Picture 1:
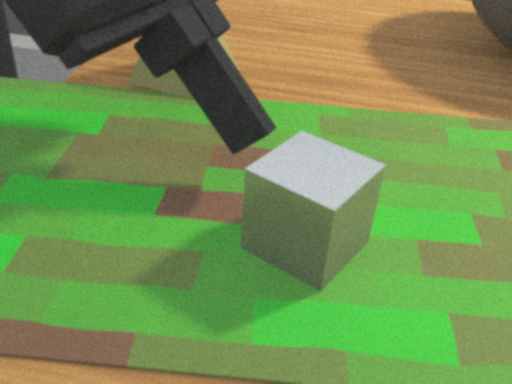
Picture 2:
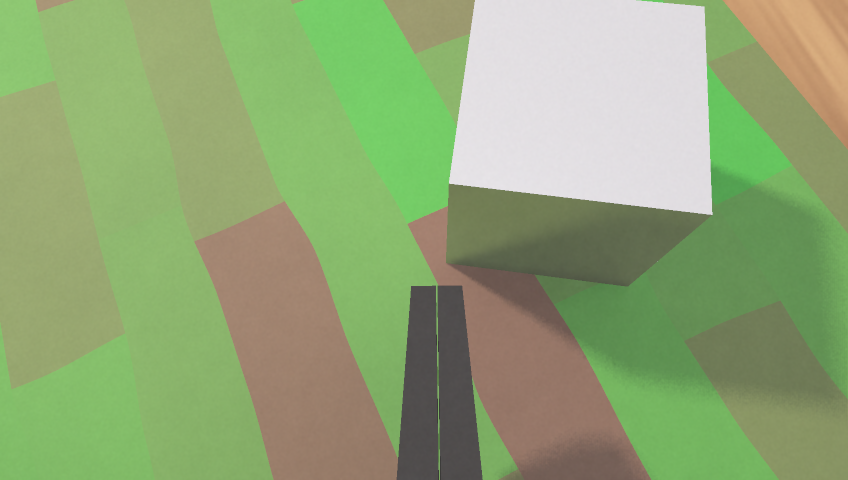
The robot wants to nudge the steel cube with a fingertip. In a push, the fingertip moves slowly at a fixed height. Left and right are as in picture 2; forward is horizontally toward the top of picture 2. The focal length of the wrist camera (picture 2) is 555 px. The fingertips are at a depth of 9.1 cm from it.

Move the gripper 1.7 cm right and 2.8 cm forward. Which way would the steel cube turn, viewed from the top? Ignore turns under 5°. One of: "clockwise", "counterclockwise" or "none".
none
